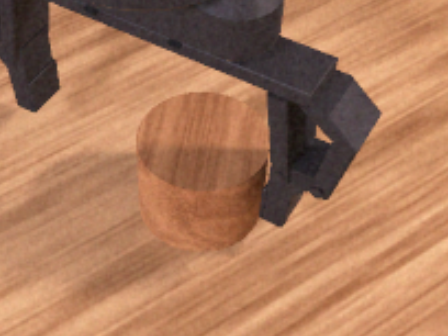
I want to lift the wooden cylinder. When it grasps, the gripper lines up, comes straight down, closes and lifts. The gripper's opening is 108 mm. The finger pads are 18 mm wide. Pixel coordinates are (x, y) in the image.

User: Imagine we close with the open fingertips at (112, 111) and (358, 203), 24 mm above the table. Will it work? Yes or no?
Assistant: Yes
